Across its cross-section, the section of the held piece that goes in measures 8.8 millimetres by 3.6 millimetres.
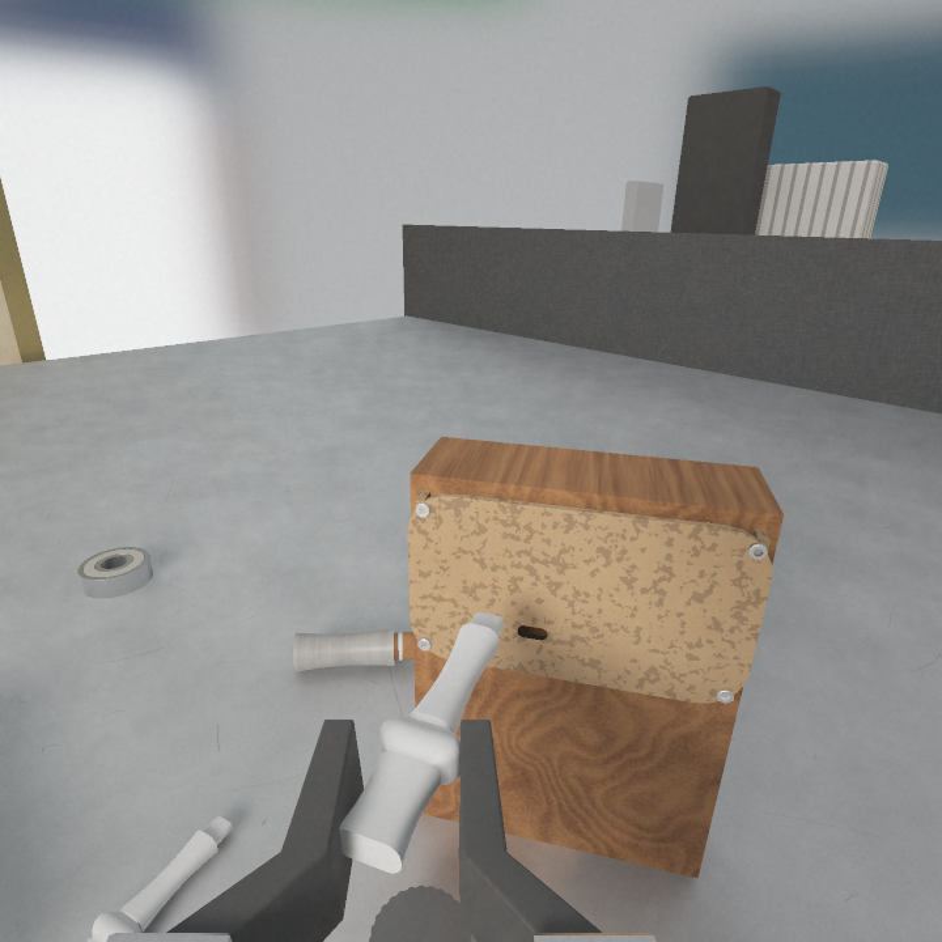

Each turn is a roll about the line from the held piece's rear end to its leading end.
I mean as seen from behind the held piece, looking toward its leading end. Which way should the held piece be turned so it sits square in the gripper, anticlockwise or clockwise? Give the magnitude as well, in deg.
anticlockwise, 1°
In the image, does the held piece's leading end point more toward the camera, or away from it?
away
